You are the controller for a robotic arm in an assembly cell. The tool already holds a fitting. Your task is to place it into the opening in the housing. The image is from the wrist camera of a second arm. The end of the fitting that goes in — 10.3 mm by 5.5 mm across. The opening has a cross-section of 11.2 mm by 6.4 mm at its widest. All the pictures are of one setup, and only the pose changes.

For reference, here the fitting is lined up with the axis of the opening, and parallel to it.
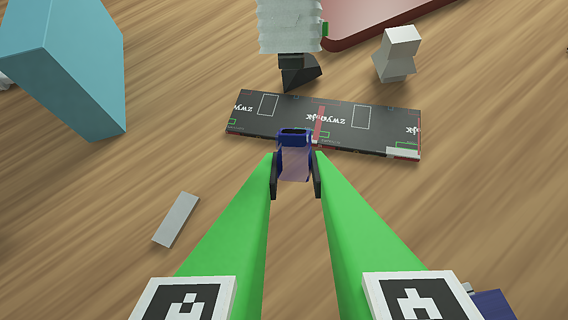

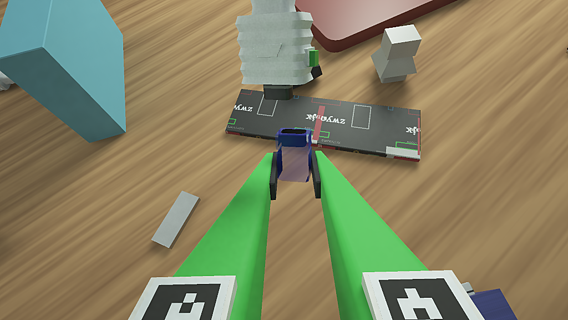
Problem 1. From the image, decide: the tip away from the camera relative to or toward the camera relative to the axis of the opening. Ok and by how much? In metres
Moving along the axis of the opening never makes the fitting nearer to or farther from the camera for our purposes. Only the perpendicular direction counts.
Toward, 0.016 m

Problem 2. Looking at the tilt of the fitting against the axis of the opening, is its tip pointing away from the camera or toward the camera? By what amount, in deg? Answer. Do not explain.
0°
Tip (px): (278, 98)
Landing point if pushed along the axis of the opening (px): (281, 144)
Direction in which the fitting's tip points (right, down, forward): [0.05, 0.90, 0.42]

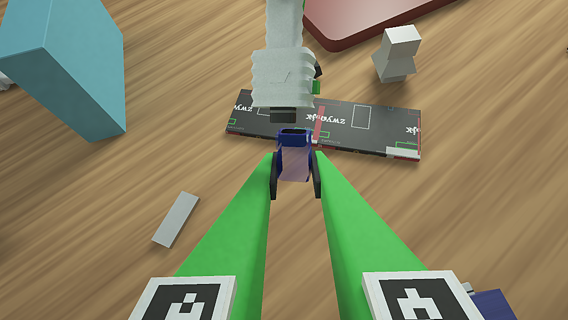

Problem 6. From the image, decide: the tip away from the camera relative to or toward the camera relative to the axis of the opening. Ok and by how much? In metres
Toward, 0.009 m

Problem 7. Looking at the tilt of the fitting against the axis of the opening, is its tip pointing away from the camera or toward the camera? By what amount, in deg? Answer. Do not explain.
Toward, 16°
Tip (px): (282, 123)
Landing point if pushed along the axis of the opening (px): (283, 138)
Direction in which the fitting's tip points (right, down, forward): [-0.02, 0.99, 0.15]

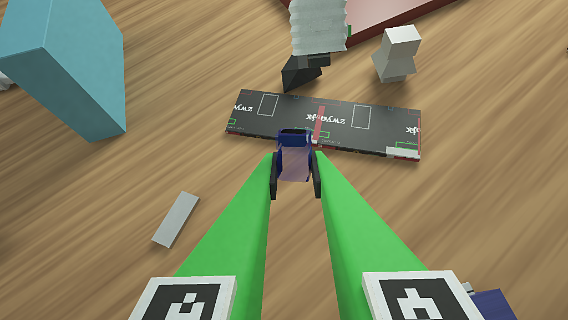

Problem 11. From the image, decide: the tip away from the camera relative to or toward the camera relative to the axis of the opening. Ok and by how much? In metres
Away, 0.019 m
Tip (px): (319, 66)
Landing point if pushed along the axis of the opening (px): (318, 118)
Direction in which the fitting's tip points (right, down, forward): [0.10, 0.90, 0.42]

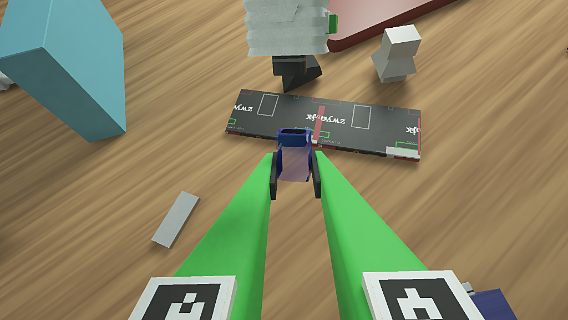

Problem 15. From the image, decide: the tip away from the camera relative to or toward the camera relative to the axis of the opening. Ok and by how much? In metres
Toward, 0.026 m

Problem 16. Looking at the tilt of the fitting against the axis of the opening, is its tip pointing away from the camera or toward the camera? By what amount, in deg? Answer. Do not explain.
0°
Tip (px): (289, 74)
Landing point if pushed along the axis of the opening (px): (292, 154)
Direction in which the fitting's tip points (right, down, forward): [0.05, 0.90, 0.42]

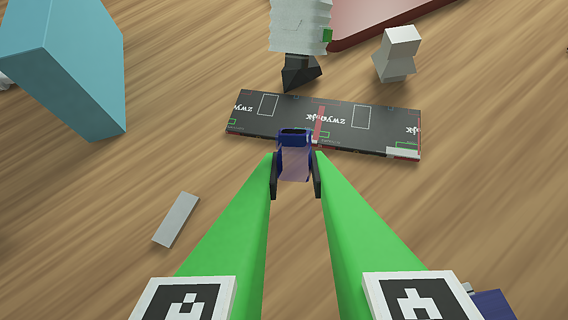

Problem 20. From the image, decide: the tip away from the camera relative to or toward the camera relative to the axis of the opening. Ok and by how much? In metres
Away, 0.012 m

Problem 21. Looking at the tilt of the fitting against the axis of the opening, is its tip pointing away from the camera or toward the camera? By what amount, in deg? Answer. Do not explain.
0°
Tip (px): (296, 67)
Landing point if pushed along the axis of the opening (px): (297, 123)
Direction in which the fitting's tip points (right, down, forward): [-0.06, 0.90, 0.43]

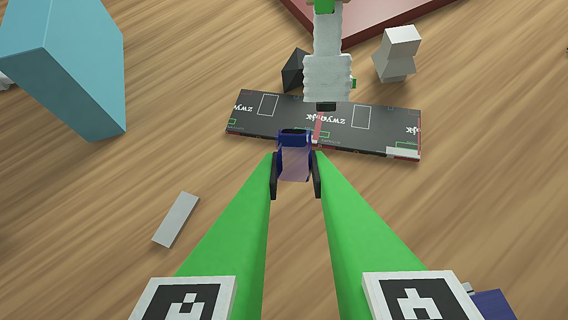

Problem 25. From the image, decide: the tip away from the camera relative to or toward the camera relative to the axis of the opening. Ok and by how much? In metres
Away, 0.029 m

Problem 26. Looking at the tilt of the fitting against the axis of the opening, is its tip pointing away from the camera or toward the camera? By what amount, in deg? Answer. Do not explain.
0°
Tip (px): (326, 110)
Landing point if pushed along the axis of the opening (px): (325, 113)
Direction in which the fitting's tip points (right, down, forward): [0.05, 0.90, 0.42]

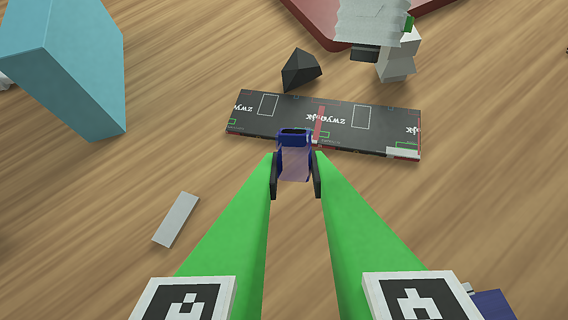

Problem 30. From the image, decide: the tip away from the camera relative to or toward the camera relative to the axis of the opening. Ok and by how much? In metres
0.000 m

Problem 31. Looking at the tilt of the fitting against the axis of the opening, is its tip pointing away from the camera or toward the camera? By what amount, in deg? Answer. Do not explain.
Toward, 1°
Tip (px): (363, 61)
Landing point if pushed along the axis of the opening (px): (358, 131)
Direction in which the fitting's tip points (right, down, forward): [-0.09, 0.90, 0.42]
